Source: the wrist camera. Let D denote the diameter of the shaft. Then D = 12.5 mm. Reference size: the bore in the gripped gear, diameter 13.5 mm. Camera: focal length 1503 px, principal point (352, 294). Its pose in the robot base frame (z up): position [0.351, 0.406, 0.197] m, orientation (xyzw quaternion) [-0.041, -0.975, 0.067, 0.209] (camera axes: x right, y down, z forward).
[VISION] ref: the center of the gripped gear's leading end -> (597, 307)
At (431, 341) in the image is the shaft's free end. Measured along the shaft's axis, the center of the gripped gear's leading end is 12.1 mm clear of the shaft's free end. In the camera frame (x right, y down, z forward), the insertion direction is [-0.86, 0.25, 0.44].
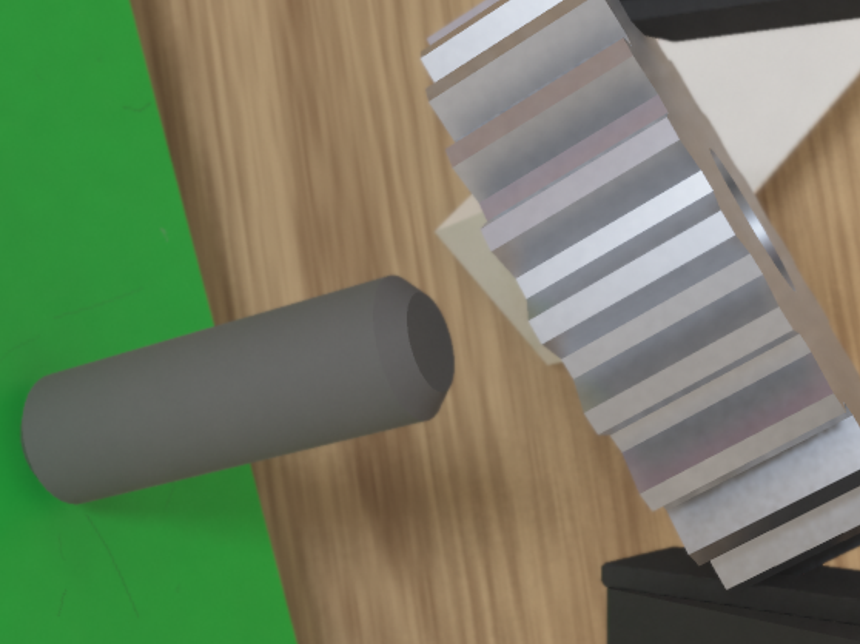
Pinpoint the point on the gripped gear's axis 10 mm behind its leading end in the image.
(703, 247)

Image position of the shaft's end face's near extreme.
(410, 347)

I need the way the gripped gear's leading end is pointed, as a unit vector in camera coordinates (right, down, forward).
[-0.82, 0.49, 0.30]

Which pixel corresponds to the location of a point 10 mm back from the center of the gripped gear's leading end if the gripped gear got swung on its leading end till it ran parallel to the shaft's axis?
(713, 276)

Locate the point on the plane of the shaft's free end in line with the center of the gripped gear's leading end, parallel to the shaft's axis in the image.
(467, 341)

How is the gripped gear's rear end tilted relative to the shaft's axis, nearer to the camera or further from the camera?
further

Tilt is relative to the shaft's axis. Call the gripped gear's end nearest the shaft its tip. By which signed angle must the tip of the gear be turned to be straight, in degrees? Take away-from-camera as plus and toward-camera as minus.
+7°

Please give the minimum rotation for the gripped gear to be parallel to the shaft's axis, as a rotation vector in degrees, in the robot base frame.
[-13, 5, -9]

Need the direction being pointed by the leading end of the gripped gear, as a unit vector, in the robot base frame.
[0.65, 0.37, -0.67]

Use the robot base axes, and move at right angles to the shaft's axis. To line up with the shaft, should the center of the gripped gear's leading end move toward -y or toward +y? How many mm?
+y, 0.2 mm

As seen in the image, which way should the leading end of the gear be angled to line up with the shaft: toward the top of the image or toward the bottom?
top

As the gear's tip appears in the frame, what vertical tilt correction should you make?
Tip tilted up

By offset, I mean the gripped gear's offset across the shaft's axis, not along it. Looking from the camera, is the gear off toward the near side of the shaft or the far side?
Far side

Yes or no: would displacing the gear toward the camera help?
Yes

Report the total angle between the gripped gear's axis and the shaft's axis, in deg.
16 degrees
